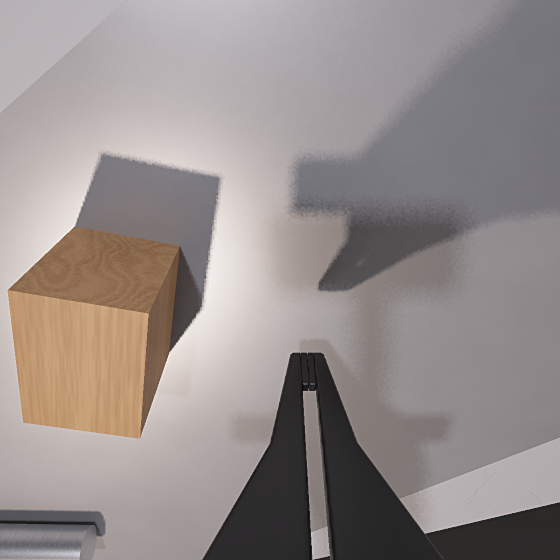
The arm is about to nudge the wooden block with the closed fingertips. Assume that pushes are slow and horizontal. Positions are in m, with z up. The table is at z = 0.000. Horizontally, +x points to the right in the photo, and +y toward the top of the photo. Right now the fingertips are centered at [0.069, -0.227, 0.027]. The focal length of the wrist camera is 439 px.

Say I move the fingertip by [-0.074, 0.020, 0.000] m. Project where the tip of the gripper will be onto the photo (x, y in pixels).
[104, 311]

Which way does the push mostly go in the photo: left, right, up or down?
left

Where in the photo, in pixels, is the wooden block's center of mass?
[106, 329]

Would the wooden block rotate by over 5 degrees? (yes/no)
yes

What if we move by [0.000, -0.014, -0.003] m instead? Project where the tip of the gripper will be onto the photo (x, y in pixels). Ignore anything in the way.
[305, 376]

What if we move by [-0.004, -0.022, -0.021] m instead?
[294, 364]

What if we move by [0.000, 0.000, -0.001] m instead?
[306, 353]

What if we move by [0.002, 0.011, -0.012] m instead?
[309, 315]

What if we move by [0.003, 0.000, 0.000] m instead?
[314, 355]
